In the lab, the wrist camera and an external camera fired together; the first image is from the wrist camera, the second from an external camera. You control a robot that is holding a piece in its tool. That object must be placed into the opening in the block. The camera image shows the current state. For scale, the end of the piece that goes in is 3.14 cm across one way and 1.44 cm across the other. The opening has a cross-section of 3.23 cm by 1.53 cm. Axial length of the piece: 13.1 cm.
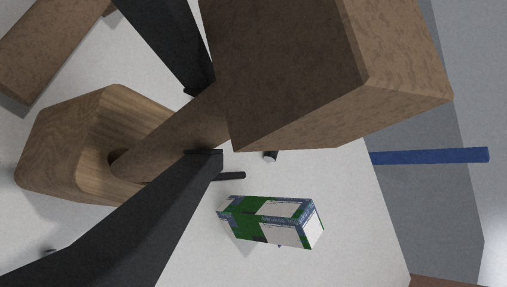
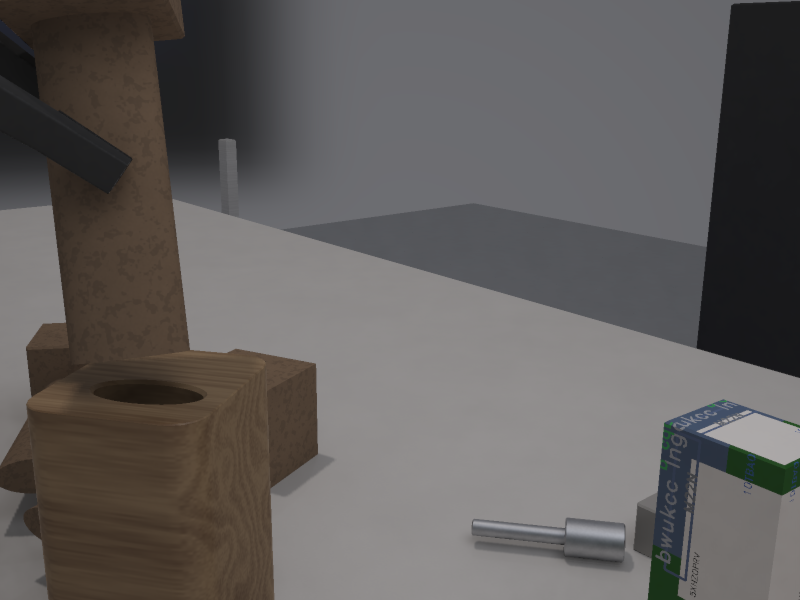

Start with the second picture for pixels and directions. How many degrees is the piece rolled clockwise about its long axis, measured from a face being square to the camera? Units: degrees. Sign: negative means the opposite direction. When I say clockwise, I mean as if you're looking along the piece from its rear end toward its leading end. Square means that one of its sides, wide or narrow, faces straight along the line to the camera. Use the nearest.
11

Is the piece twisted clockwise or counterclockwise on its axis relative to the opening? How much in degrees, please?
Counterclockwise, 20°

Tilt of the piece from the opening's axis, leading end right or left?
Right

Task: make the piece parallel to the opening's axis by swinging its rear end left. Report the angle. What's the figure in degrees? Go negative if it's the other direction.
-2

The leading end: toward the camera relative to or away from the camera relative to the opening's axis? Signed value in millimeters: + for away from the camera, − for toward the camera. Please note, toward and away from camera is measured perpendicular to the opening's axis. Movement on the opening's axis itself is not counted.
0.0

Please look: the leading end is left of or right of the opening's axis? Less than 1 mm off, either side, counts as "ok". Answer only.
Left

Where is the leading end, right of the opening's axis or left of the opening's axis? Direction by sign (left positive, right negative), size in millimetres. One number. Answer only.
3.7

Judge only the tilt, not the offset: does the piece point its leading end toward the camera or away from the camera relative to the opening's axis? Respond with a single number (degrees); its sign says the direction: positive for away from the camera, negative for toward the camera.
-17

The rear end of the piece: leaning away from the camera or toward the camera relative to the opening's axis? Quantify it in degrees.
Away, 17°
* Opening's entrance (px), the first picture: [138, 166]
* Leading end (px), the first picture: [142, 167]
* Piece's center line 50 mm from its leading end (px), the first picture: [198, 130]
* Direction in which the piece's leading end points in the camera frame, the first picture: [-0.64, 0.33, 0.69]
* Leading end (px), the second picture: [131, 357]
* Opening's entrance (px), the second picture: [147, 391]
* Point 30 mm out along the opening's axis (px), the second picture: [140, 285]
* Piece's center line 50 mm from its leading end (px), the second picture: [109, 173]
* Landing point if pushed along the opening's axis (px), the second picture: [133, 393]
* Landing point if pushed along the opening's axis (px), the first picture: [131, 168]
